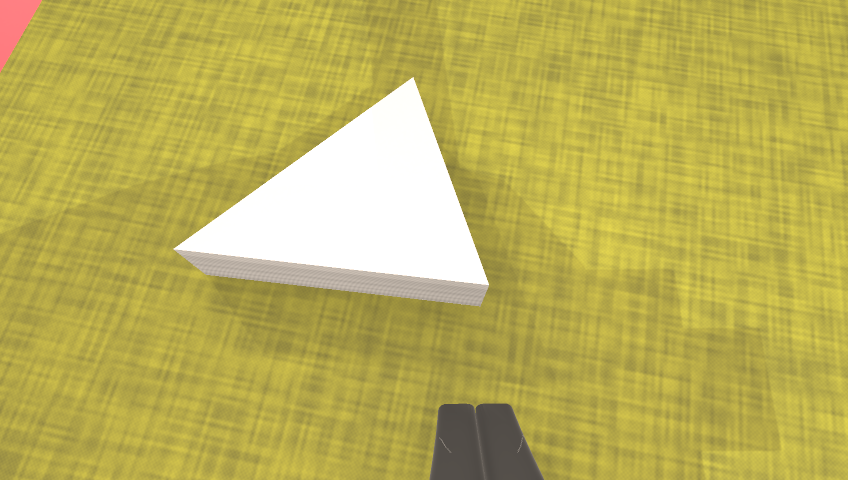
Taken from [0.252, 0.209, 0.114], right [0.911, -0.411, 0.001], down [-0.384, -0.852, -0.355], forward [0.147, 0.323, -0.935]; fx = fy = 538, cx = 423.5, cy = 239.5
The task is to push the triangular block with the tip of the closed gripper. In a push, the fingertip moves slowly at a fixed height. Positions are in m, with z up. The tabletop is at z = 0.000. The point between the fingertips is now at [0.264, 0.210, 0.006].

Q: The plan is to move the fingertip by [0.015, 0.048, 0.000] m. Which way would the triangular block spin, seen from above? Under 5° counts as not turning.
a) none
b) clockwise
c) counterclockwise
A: c

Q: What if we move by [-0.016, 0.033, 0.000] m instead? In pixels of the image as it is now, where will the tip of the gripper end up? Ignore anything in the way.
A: [336, 290]

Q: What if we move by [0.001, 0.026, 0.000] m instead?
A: [422, 289]
